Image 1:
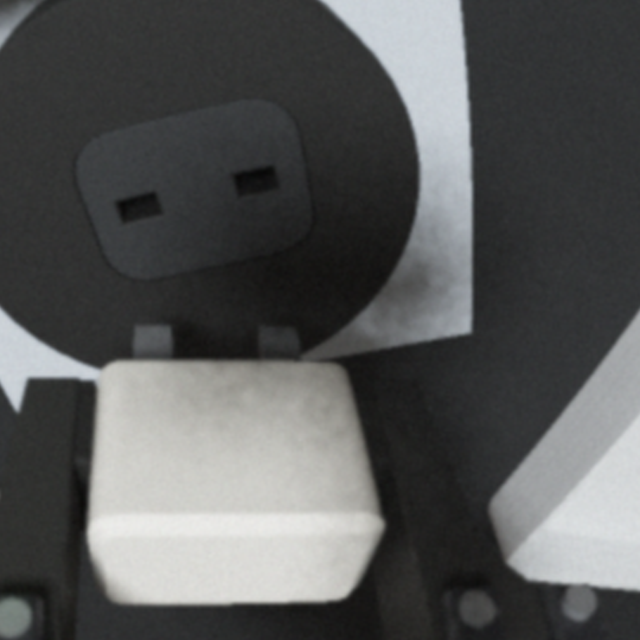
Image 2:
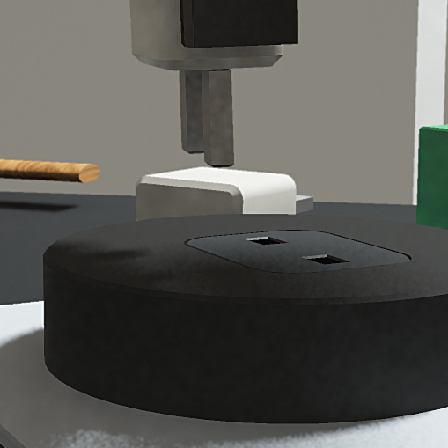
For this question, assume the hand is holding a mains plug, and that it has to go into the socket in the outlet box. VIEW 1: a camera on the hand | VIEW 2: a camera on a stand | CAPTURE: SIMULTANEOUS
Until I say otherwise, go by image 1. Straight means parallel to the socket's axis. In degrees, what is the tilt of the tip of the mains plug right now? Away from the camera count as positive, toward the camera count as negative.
-2°
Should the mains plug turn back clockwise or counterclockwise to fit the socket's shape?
counterclockwise
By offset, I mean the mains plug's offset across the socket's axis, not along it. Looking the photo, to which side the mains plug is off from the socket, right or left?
Right
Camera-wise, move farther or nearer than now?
Nearer
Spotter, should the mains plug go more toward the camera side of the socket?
Yes
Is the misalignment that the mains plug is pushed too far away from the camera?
Yes
